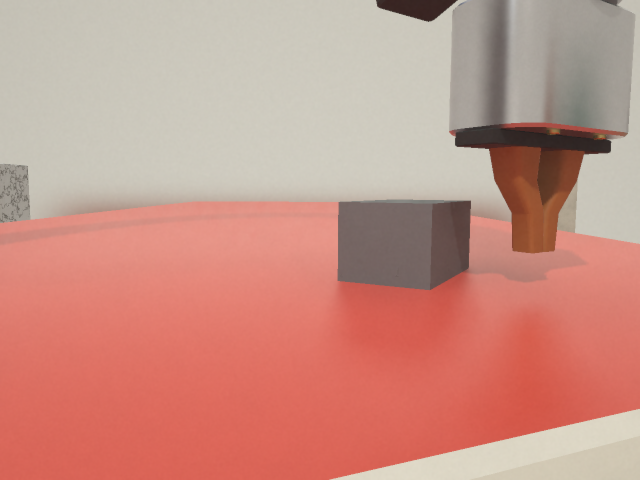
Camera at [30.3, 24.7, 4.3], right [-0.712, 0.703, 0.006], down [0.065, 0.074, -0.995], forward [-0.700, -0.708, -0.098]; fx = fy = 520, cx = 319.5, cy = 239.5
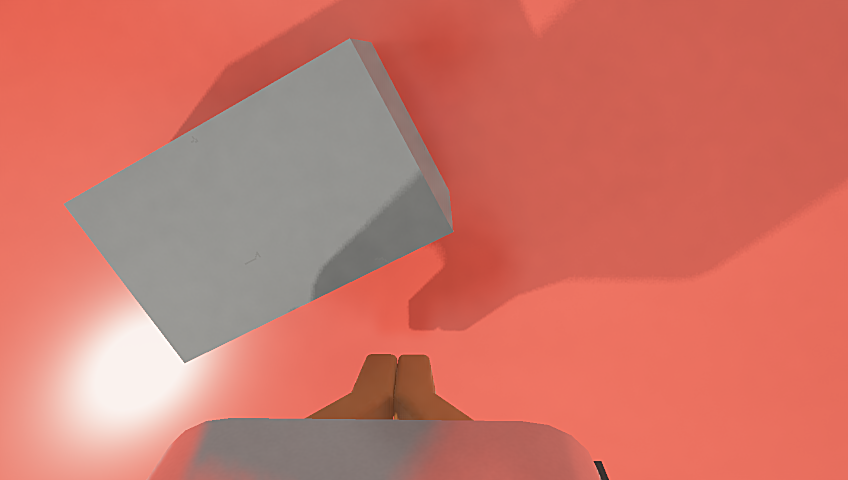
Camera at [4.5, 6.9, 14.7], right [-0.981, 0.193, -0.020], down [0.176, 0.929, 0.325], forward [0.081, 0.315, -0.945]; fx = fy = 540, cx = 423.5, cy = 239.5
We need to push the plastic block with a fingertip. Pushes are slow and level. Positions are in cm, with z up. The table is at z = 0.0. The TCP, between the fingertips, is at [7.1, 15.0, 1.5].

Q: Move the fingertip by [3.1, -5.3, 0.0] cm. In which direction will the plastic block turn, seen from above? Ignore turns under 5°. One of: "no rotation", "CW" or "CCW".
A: CW
